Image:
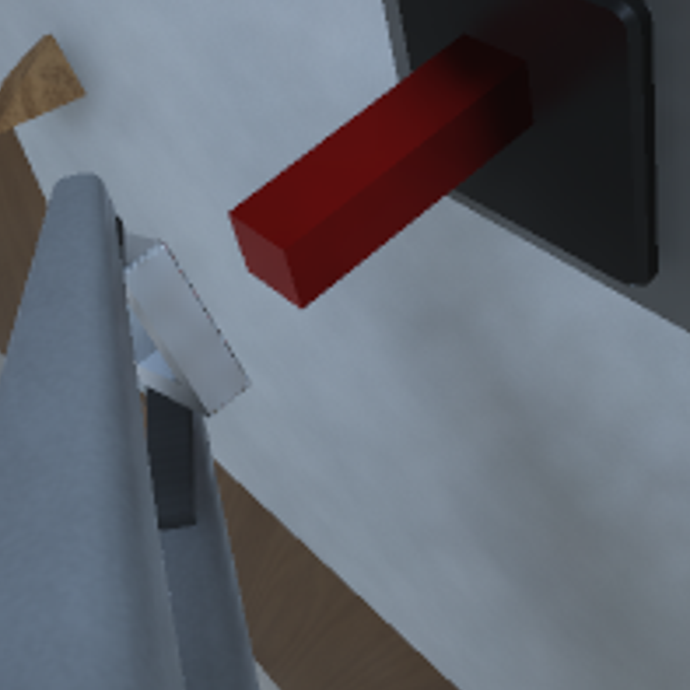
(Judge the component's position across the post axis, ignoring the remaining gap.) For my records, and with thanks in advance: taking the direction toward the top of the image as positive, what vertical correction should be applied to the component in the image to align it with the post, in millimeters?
-3 mm
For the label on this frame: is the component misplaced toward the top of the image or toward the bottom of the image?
Top
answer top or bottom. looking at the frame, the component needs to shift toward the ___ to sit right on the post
bottom
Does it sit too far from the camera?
No.
